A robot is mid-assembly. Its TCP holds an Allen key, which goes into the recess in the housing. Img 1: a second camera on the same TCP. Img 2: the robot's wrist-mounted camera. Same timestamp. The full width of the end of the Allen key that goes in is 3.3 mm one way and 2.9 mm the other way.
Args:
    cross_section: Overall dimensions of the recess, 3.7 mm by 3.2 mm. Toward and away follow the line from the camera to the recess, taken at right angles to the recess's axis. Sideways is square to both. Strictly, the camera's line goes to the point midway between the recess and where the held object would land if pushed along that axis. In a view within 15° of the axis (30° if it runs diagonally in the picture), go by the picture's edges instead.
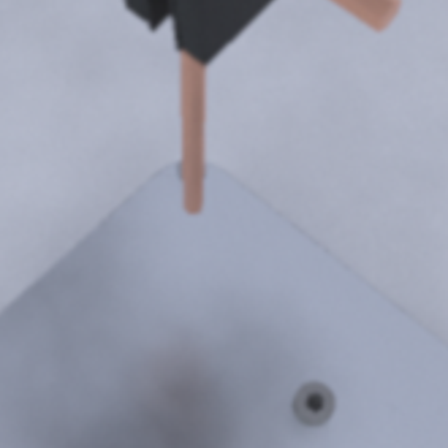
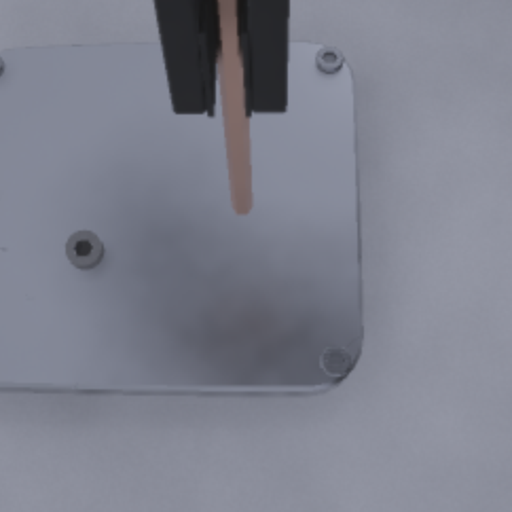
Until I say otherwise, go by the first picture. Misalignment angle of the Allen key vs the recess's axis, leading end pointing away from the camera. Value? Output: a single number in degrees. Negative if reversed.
+2.5
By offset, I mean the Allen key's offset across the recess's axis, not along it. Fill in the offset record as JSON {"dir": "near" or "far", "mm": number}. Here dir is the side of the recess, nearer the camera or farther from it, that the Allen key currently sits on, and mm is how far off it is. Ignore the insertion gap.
{"dir": "far", "mm": 15.1}
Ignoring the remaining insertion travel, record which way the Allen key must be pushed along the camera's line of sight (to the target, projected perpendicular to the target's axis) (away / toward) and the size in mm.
Toward, 15.1 mm
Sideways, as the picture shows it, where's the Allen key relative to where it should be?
Too far left
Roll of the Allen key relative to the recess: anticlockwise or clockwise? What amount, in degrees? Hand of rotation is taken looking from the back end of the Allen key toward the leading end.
Can't tell exactly from this view: somewhere between 5.0 degrees clockwise and 26.0 degrees anticlockwise. A closer look or another angle would help.
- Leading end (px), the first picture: (193,206)
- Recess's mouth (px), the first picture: (315,401)
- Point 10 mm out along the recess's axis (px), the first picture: (325,384)
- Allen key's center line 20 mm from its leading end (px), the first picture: (193,138)
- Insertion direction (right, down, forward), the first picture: [-0.09, 0.49, 0.87]
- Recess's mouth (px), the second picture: (83,247)
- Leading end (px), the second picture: (242,207)
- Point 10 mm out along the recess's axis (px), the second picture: (71,232)
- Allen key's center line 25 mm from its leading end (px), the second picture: (237,136)
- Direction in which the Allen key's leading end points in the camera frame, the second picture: [0.00, 0.30, 0.95]
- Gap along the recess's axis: 28.6 mm
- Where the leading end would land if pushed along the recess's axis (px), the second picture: (247,255)
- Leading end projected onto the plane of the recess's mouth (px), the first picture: (186,282)
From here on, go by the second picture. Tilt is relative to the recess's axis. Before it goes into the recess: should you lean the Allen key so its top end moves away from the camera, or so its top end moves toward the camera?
toward
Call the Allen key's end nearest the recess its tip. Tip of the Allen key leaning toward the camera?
Yes
